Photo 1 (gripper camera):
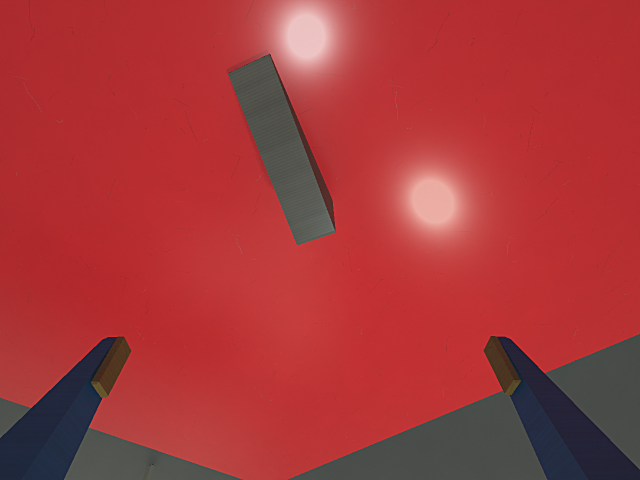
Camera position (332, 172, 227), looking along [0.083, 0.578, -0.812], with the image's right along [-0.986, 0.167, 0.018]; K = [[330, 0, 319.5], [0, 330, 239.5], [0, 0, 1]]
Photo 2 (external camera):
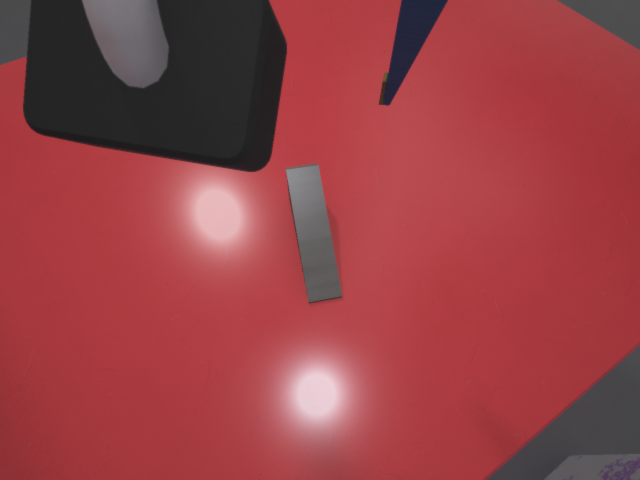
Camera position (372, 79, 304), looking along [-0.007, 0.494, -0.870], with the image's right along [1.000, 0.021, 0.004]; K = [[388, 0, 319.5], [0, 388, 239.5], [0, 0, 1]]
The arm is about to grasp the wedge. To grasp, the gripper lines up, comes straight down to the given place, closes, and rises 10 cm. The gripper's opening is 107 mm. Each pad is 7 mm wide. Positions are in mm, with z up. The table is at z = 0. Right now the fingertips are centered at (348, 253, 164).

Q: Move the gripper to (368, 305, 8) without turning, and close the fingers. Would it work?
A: No

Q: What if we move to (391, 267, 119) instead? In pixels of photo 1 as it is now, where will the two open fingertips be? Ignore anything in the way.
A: (99, 289) and (341, 290)

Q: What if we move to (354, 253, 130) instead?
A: (153, 270) and (431, 271)
